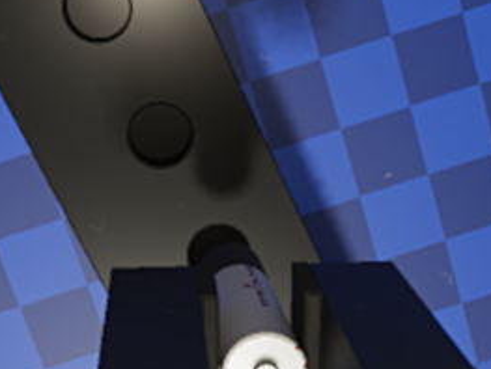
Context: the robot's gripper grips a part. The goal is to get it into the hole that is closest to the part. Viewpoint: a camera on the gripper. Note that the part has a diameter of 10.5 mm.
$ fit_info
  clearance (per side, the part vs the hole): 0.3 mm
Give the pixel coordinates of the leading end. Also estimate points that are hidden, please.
(230, 272)
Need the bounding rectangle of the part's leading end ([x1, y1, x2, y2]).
[199, 243, 261, 302]
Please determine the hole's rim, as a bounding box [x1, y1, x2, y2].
[188, 225, 249, 283]
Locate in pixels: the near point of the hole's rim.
(211, 226)
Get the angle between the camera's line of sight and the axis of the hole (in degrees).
16°
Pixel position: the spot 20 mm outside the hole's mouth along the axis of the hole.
(227, 287)
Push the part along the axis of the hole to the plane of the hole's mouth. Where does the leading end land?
(221, 239)
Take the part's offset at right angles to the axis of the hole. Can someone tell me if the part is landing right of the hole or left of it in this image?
It's landing right of it.
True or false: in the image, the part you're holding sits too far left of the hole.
False
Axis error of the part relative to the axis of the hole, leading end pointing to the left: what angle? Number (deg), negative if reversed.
1
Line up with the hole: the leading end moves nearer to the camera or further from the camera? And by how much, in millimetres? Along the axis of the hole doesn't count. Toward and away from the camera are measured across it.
Further, 2.7 mm
